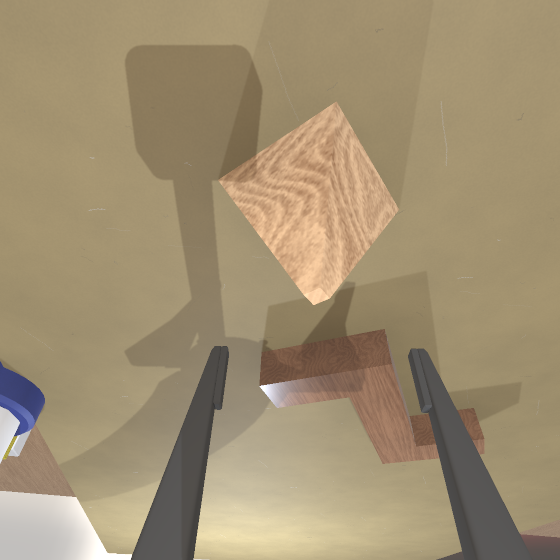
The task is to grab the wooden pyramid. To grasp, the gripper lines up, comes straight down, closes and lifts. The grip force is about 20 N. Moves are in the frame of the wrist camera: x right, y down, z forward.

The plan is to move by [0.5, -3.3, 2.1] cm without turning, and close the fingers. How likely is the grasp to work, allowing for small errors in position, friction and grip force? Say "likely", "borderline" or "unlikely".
unlikely

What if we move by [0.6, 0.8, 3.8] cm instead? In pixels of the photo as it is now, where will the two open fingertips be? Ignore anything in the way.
[253, 351] and [393, 352]

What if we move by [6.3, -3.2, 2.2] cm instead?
[394, 259] and [549, 260]

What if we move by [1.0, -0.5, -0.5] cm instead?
[258, 338] and [446, 340]

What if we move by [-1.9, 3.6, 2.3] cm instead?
[188, 429] and [340, 431]

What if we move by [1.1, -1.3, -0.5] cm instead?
[261, 312] and [449, 313]

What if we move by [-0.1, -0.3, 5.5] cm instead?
[242, 321] and [369, 323]
